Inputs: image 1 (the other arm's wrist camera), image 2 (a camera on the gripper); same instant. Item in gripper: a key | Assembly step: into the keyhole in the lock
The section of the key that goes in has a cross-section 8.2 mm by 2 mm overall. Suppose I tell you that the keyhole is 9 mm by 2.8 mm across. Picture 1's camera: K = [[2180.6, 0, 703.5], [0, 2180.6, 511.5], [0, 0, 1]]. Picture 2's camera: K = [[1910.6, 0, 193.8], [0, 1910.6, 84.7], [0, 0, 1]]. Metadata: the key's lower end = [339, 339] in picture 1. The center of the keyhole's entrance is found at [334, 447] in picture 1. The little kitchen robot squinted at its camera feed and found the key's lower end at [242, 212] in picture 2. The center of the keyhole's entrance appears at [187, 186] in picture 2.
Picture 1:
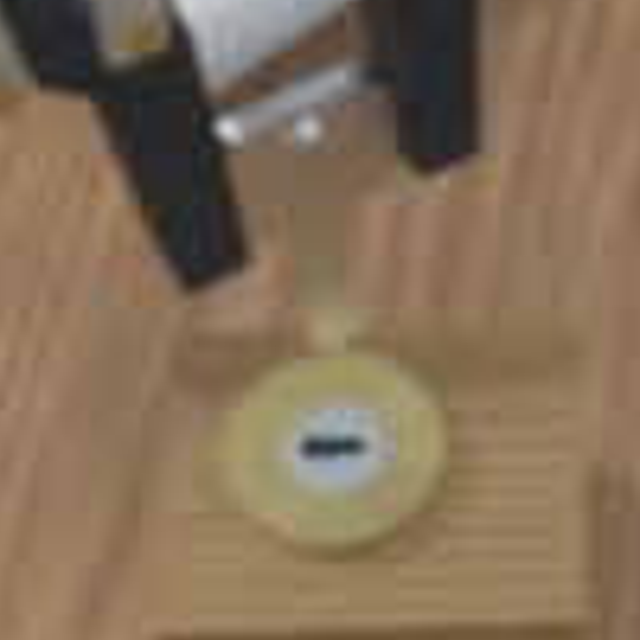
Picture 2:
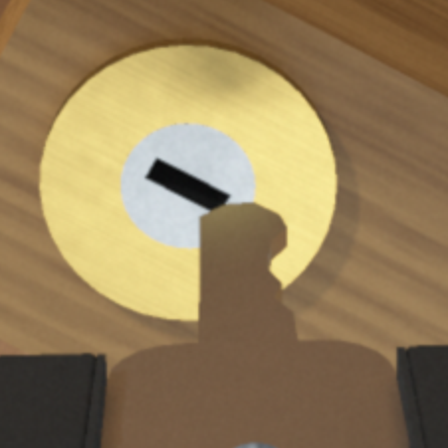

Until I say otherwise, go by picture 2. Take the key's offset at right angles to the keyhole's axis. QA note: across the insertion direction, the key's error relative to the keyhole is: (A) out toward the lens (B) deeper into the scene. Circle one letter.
A
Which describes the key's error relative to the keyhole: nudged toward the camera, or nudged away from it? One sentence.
It's nudged toward the camera.
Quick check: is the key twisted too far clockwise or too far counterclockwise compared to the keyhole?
counterclockwise
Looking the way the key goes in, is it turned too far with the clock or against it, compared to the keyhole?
Against it
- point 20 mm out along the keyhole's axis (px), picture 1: [316, 374]
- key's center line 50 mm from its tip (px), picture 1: [297, 109]
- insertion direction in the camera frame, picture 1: [-0.04, 0.46, 0.89]
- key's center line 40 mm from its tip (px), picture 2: [253, 422]
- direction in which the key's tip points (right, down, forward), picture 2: [0.00, -0.34, 0.94]
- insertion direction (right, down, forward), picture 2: [0.02, -0.33, 0.94]
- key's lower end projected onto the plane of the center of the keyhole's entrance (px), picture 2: [240, 144]
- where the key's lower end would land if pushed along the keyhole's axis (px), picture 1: [353, 405]
